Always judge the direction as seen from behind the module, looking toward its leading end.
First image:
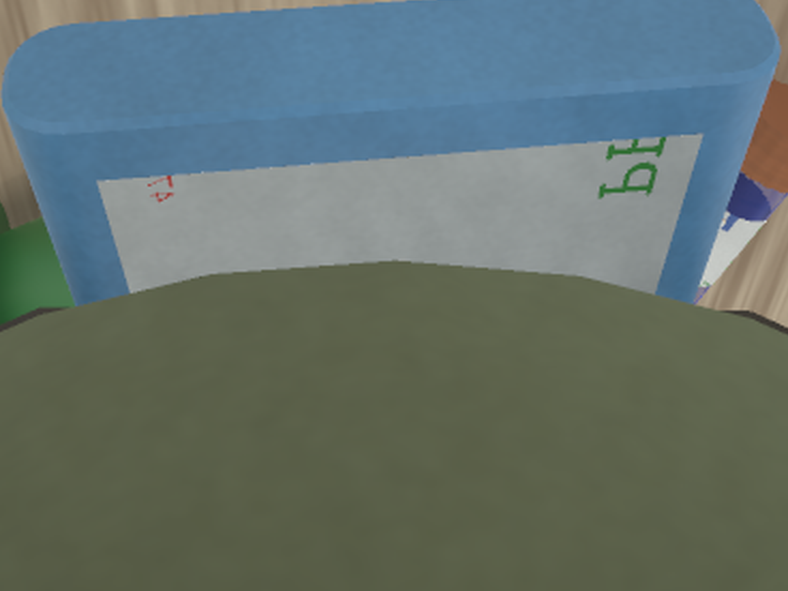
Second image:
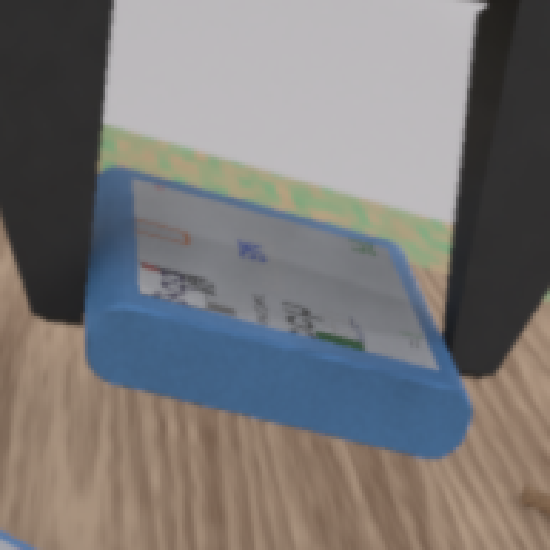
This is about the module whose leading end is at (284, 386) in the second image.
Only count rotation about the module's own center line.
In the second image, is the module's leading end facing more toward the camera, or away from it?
Toward
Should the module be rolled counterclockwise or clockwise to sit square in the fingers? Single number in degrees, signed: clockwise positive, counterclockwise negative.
7
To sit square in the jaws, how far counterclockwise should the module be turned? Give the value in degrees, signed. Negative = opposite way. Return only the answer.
-7
